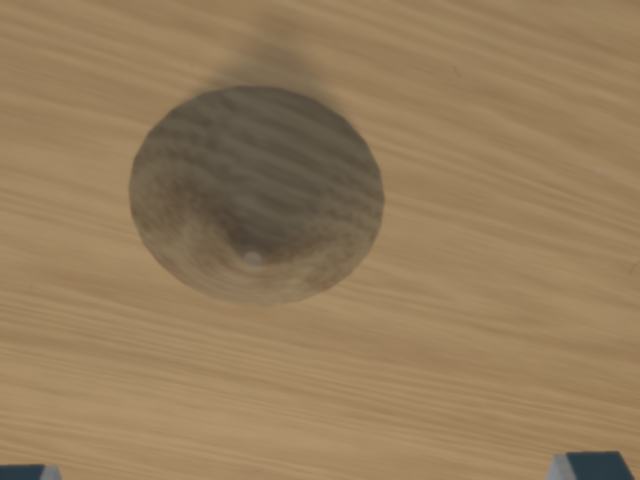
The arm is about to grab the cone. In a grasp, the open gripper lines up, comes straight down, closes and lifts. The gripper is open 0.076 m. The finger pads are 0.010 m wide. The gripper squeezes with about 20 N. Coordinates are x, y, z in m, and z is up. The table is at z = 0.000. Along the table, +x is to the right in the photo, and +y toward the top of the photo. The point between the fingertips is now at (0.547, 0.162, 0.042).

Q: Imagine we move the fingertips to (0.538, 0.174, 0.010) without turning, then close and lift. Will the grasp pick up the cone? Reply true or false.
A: false
